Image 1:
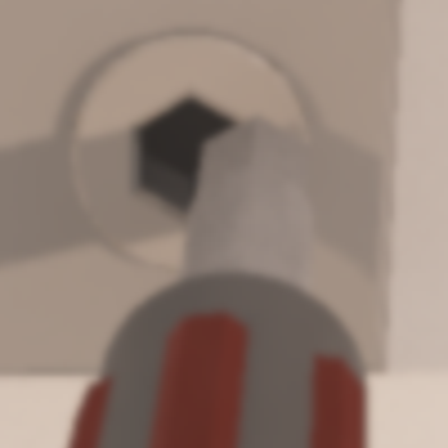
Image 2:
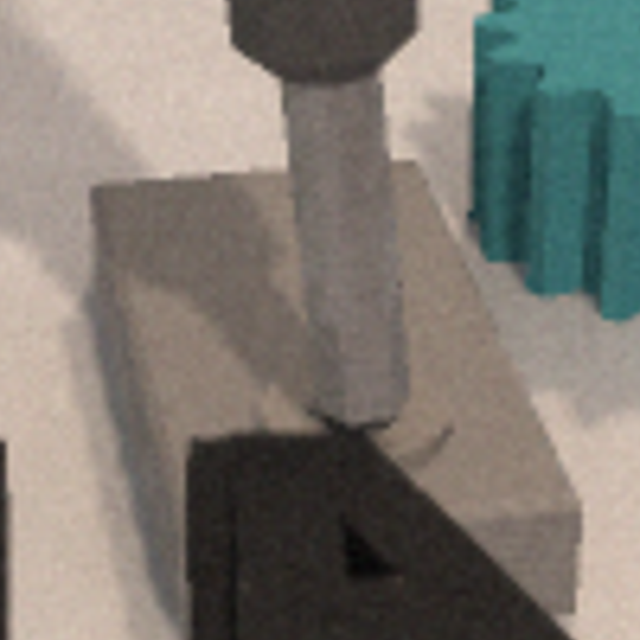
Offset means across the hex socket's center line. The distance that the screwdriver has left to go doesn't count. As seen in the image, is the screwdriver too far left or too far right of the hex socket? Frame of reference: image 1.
Too far right
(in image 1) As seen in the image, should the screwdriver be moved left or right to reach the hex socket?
Left
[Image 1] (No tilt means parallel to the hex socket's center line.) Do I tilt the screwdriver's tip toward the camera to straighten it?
No.
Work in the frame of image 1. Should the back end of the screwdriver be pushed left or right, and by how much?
Right, 3.9°
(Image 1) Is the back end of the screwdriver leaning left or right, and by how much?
Left, 3.9°
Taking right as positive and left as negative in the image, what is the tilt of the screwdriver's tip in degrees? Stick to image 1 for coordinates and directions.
3.9°
